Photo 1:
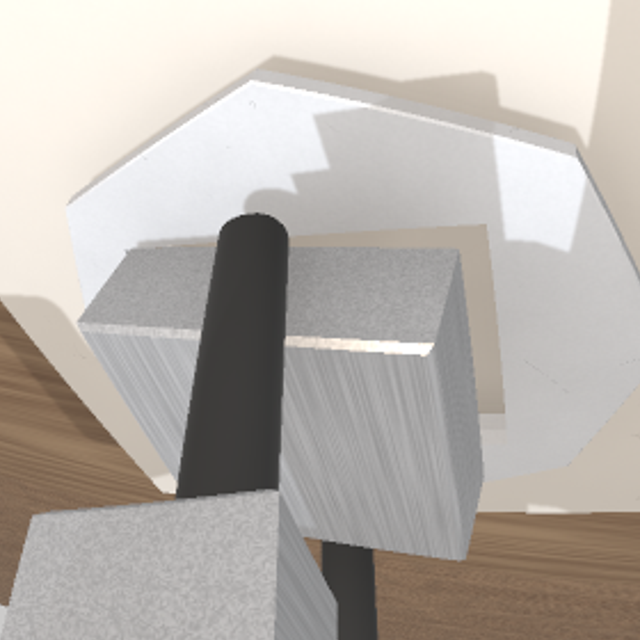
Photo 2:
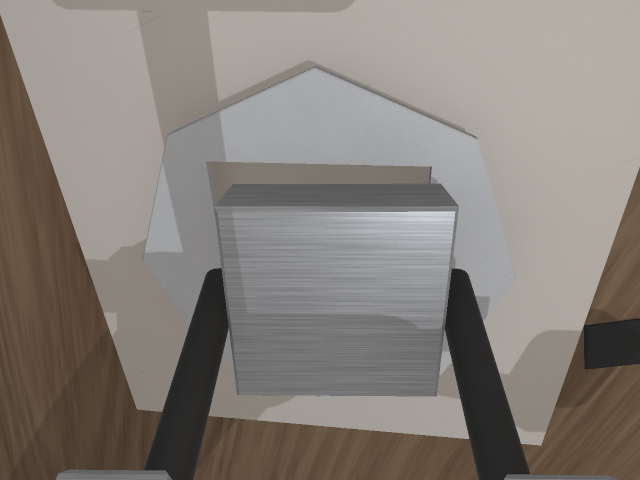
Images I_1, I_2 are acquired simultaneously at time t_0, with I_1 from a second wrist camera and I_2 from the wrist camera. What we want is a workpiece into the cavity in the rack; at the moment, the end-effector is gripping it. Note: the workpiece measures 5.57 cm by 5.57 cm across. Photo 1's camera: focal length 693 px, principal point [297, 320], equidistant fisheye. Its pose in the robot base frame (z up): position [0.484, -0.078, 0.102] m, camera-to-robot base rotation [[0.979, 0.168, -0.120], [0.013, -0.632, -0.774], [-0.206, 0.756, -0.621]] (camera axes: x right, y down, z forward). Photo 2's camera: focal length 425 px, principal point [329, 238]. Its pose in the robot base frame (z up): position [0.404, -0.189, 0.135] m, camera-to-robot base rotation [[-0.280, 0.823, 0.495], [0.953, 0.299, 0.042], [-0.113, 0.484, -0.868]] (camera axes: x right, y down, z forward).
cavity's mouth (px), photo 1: [335, 357]
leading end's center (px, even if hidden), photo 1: [321, 366]
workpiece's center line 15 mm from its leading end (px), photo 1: [293, 432]
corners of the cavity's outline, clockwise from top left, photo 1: [124, 250], [486, 224], [507, 444], [241, 438]
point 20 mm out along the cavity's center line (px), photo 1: [315, 447]
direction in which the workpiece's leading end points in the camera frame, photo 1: [0.32, -0.69, 0.65]
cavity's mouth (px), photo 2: [318, 260]
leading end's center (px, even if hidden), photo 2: [336, 274]
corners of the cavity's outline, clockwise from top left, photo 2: [206, 161], [432, 166], [413, 343], [233, 331]
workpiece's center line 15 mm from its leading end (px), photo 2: [336, 301]
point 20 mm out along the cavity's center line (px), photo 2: [308, 299]
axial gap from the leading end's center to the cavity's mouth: 7 mm
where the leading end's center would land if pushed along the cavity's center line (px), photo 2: [338, 262]
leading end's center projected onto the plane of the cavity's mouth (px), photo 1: [328, 337]

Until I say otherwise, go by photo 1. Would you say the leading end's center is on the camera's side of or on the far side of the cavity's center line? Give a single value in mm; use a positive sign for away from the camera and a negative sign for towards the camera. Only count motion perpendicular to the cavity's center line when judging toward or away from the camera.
-6

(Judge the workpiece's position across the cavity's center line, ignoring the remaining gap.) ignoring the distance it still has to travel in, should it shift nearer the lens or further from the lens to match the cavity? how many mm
further from the lens, 6 mm

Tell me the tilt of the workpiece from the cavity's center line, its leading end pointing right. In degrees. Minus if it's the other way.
7

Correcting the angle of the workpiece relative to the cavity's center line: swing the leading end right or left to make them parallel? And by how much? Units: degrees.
7° left

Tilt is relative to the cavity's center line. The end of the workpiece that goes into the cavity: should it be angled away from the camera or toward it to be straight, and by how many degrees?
Toward the camera, 3°

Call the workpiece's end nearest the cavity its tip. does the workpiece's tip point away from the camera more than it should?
yes
